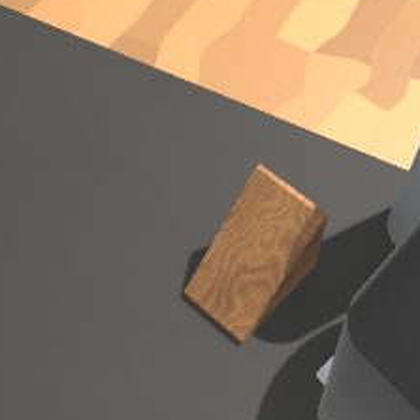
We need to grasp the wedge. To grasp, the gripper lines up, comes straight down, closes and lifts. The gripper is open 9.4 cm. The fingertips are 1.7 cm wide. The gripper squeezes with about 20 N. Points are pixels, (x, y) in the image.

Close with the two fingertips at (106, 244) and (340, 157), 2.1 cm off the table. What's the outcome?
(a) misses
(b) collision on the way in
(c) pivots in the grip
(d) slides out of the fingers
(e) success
d
